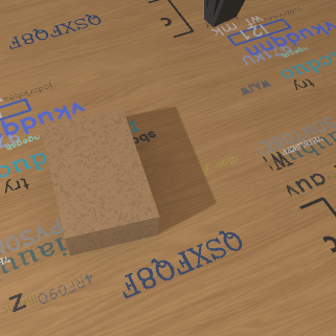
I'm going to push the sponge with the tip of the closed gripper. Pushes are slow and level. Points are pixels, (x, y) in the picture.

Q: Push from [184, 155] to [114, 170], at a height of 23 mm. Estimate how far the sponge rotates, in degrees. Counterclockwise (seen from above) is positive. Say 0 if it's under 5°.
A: 0
